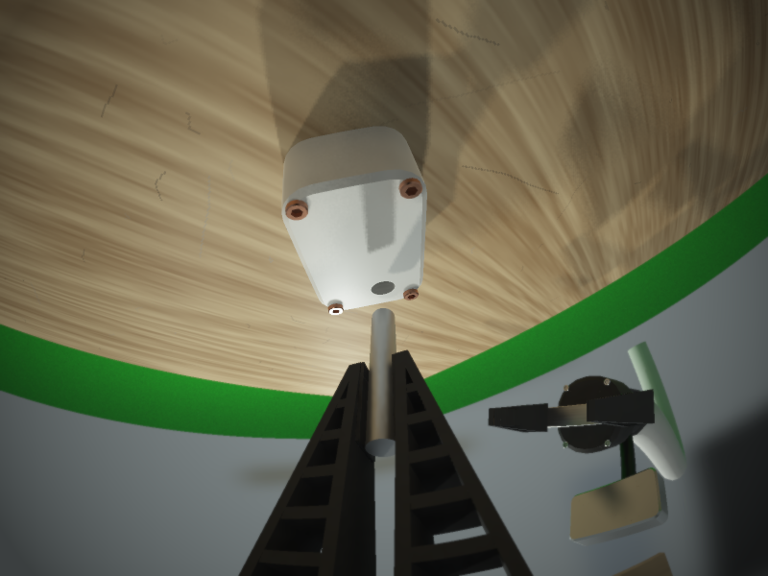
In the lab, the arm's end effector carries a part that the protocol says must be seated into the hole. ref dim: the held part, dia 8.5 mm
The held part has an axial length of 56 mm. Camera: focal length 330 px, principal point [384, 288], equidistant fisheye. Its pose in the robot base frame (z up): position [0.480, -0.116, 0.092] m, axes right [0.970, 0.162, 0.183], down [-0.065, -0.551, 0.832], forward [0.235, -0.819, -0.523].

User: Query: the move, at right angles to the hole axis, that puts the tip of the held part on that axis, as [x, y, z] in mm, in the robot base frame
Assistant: [2.0, 1.0, 0.0]
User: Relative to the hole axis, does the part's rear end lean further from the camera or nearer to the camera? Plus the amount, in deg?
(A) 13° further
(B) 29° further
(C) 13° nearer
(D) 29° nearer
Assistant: D
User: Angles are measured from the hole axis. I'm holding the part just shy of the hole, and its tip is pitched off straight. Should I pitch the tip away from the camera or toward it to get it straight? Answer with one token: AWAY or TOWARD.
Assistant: TOWARD
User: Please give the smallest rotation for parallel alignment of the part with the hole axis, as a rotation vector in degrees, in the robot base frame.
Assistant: [26, 14, 0]
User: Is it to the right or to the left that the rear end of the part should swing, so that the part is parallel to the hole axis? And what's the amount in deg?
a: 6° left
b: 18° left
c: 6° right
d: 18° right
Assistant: c
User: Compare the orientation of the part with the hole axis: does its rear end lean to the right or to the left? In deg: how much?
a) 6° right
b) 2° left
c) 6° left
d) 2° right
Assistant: c
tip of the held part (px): [383, 317]
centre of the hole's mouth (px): [383, 288]
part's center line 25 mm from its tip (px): [383, 363]
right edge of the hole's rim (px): [394, 285]
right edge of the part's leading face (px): [394, 316]
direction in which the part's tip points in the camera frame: [0.00, -0.49, 0.87]
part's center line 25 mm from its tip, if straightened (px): [396, 382]
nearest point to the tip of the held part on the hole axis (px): [389, 315]
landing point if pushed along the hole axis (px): [377, 290]
